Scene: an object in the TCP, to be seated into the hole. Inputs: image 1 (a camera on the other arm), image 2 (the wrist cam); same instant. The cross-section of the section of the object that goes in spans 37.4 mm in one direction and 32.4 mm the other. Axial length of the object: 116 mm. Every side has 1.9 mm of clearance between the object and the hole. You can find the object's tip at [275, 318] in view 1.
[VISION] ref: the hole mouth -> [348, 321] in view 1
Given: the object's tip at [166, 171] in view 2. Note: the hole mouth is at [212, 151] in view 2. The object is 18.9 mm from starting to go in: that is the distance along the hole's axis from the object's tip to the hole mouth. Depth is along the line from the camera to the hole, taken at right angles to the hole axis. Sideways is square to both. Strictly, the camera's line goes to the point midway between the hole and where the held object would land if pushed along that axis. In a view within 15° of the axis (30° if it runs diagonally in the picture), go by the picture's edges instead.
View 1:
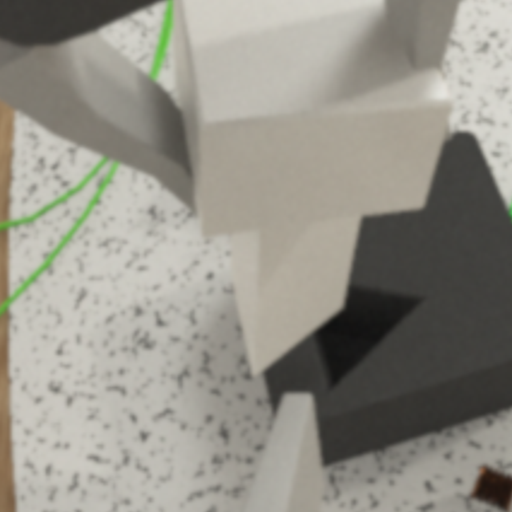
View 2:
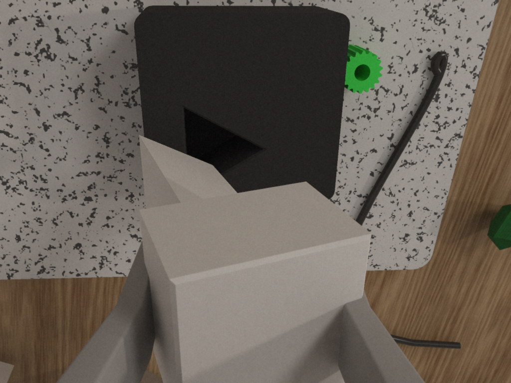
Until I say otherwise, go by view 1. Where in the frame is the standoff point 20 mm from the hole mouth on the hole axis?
[339, 291]
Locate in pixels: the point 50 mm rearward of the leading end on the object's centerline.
[283, 219]
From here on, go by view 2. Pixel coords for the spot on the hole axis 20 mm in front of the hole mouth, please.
[214, 166]
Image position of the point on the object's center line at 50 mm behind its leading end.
[199, 222]
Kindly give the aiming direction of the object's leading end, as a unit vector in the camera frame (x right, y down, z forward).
[-0.39, -0.40, 0.83]
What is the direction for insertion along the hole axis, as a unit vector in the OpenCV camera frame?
[-0.14, -0.42, 0.90]
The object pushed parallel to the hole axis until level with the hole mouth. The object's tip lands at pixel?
[168, 156]
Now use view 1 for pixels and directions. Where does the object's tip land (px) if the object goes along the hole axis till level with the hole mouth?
[287, 345]
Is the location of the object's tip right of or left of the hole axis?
Left
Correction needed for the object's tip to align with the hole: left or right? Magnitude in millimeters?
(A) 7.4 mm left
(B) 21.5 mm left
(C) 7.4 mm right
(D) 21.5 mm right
D
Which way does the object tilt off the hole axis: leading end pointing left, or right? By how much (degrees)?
Left, 15°
